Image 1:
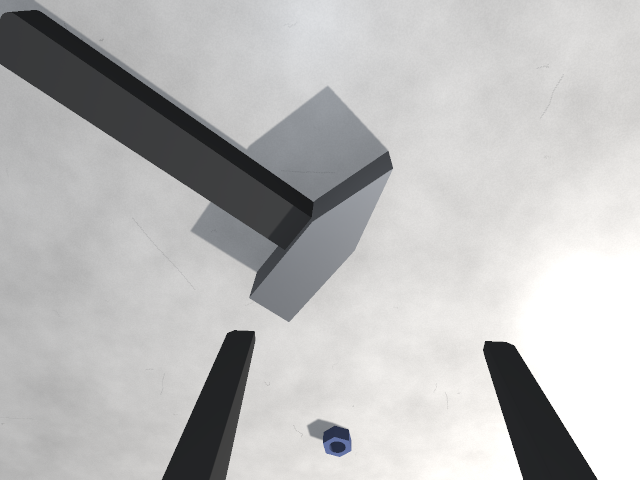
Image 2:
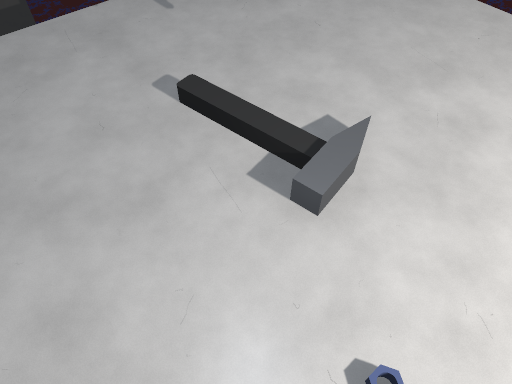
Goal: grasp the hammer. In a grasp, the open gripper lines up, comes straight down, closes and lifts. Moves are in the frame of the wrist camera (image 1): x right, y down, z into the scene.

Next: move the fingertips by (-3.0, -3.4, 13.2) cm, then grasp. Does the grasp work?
No

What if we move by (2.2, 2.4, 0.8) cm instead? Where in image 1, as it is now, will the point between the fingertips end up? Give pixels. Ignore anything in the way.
(443, 420)

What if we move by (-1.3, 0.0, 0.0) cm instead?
(320, 341)

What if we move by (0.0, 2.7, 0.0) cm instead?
(368, 444)

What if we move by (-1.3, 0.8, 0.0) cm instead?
(318, 370)

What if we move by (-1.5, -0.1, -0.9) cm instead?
(310, 343)

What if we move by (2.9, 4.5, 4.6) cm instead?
(435, 437)

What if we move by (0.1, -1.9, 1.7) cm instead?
(367, 265)

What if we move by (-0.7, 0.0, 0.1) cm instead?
(340, 339)
